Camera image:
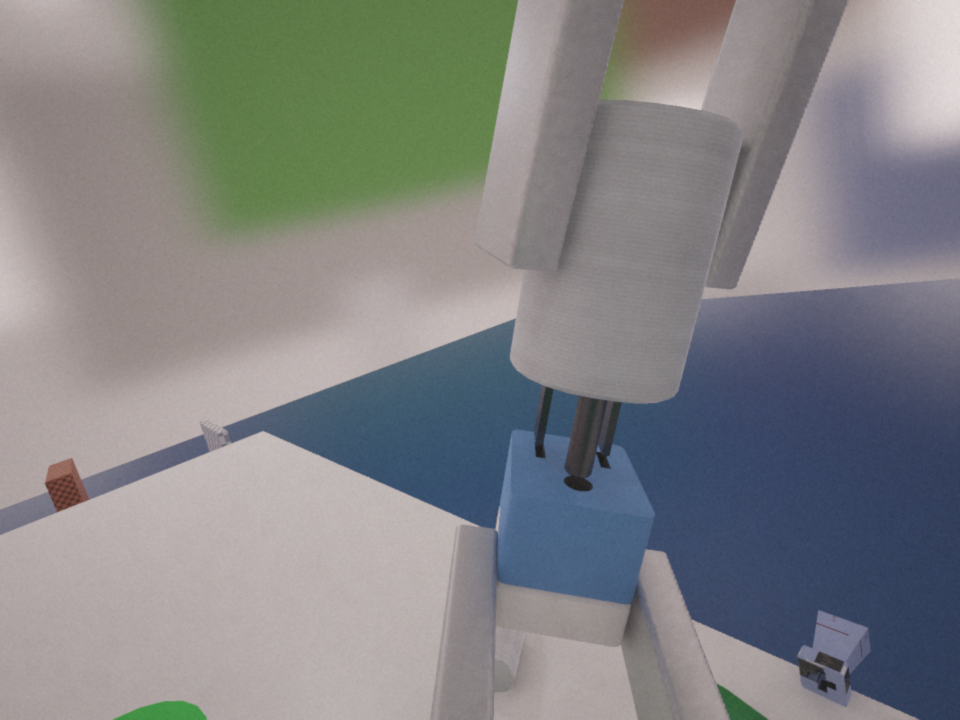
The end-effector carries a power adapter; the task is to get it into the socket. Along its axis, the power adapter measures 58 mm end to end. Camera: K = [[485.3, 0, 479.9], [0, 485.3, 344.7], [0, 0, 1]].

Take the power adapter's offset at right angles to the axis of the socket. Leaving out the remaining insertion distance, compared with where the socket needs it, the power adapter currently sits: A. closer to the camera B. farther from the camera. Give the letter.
A
